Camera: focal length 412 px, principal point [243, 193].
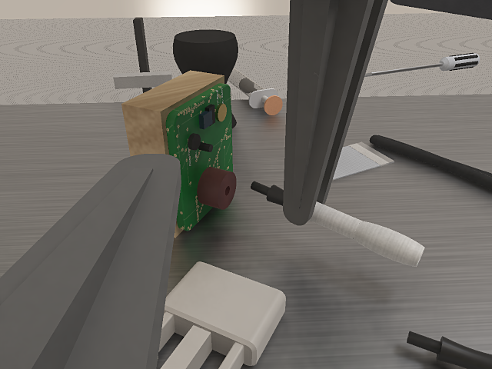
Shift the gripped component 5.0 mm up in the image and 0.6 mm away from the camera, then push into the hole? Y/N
No. That move goes the wrong way. Tilt the gripped component's tail end 8° up in the image and 5° away from the camera, pivoting on its tip. Move the gripped component 5.0 mm down in the image and 0.6 mm away from the camera. Then push it straight in.

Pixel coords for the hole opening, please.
[227, 190]

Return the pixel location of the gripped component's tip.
[253, 185]

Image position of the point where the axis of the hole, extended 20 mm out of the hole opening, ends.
[271, 202]

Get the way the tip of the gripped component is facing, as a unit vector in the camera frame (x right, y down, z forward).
[-0.81, -0.36, 0.45]

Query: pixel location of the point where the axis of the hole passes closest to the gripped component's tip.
[250, 197]

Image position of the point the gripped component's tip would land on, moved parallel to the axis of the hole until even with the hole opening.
[229, 179]

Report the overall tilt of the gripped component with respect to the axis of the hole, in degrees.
9°
